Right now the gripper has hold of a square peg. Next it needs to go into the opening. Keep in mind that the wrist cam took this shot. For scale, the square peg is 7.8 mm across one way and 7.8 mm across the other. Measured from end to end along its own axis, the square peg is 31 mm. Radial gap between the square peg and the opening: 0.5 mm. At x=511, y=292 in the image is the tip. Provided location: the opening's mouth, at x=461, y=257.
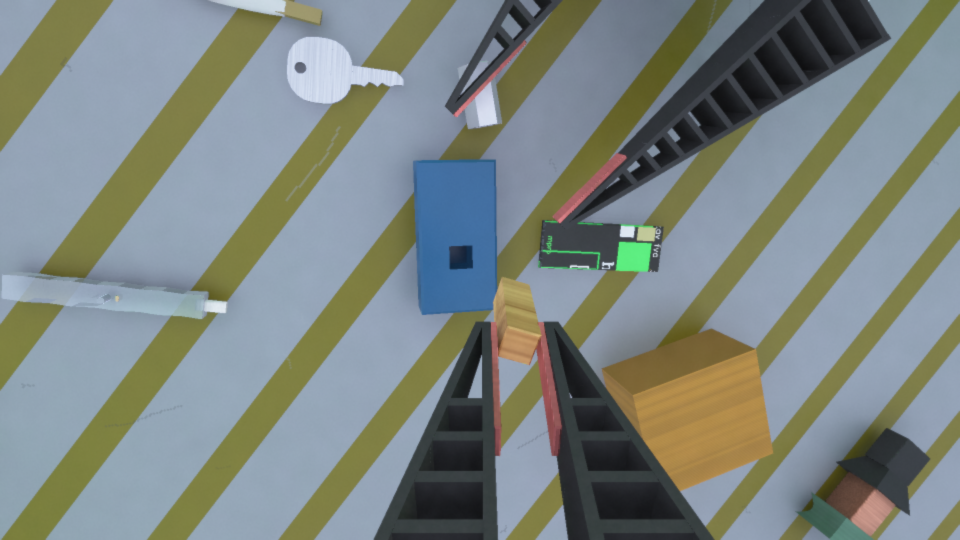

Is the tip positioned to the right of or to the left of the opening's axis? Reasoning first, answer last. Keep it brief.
Tip at x=511, y=292, opening at x=461, y=257
Gap along the axis ≈ 58.1 mm
Pushed straight in, it lands at x=471, y=258
Its miss has a component of 10.4 px to the right
Scale that way ≈ 2.62 px/mm
Offset = 10.4 / 2.62 = 4.0 mm
Final answer: Right

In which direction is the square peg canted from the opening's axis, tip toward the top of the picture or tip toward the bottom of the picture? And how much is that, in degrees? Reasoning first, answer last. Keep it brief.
Tip at x=511, y=292
30 mm back along its center line: x=518, y=344
If it were straight, that would be at x=546, y=323
The difference has a component of 20.9 px toward the bottom of the picture
At about 4.38 px/mm, that's 20.9 / 4.38 = 4.8 mm
Its rear end leans asin(4.8 / 30) = 9° that way, so its tip points toward the top of the picture
Final answer: 9° up

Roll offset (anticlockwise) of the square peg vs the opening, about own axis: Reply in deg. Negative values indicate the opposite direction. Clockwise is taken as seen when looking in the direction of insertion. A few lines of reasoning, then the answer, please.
Across its tip, its midline runs from x=497, y=288 to x=524, y=296
Matched to the opening, that would run from x=496, y=292 to x=525, y=292
So it's rolled about 17° clockwise
Final answer: -17

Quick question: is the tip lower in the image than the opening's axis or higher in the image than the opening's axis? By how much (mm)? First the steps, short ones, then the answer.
Tip at x=511, y=292, opening at x=461, y=257
Gap along the axis ≈ 58.1 mm
Pushed straight in, it lands at x=471, y=258
Its miss has a component of 1.4 px toward the bottom of the picture
Scale that way ≈ 2.63 px/mm
Offset = 1.4 / 2.63 = 0.5 mm
Final answer: 0.5 mm lower

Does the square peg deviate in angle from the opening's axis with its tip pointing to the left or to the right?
Right

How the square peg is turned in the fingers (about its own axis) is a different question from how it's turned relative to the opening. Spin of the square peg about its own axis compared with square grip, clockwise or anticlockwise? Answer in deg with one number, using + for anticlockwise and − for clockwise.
-17
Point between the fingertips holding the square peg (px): x=516, y=334
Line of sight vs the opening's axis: 13°
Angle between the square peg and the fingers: 10°
